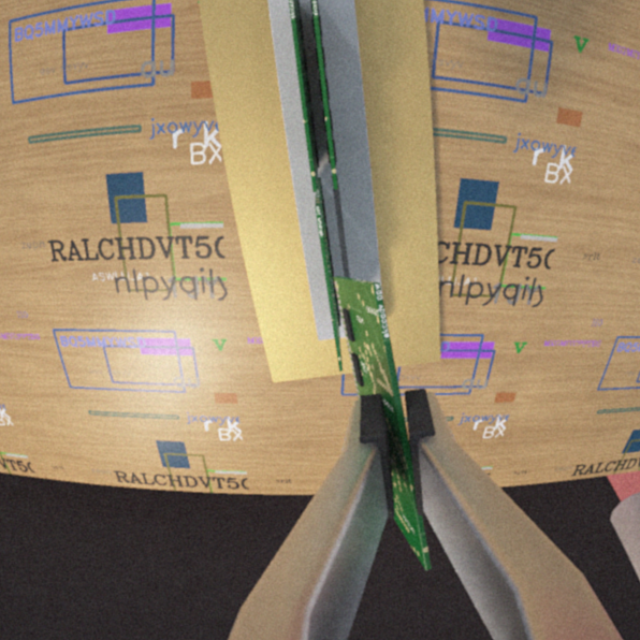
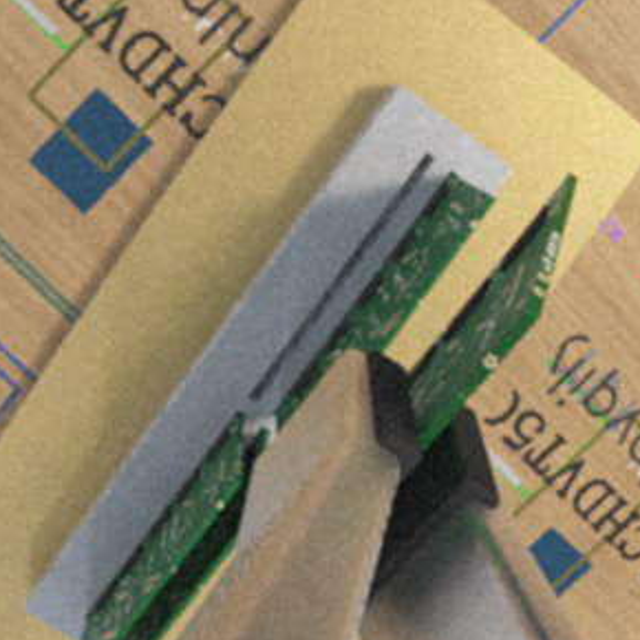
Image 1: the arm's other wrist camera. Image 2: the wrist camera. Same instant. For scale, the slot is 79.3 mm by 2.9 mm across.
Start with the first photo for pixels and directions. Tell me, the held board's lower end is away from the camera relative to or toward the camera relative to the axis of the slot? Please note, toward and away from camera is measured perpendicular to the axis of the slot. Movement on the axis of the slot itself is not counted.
Away
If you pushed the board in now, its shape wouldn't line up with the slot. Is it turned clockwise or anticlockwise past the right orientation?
It's turned anticlockwise past it.
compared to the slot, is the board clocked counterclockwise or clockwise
counterclockwise
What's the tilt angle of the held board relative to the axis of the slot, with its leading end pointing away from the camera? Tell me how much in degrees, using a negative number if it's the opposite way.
+22
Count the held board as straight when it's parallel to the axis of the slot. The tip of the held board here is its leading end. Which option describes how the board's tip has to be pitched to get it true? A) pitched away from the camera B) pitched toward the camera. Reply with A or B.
B
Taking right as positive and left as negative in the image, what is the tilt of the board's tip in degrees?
-11°
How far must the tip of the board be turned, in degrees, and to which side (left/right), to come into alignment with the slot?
11 degrees, right
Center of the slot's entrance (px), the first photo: (343, 252)
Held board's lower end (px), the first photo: (359, 391)
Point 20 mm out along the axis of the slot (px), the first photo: (345, 269)
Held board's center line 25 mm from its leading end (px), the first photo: (378, 413)
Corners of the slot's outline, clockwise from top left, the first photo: (331, 176), (337, 175), (355, 319), (349, 320)
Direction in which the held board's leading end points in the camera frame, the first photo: [-0.24, -0.14, 0.96]
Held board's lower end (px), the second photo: (428, 355)
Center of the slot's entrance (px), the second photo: (340, 280)
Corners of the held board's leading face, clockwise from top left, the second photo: (563, 180), (571, 186), (315, 495), (308, 489)
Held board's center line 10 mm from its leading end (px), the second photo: (413, 383)
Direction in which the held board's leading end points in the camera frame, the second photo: [0.32, -0.34, 0.88]
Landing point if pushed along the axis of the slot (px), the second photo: (365, 250)
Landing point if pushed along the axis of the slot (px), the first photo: (344, 270)
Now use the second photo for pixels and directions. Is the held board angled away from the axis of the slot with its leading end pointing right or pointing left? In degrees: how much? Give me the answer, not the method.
22 degrees right
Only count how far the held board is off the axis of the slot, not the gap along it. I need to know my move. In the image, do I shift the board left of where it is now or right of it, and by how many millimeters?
Left of it, 6.4 mm
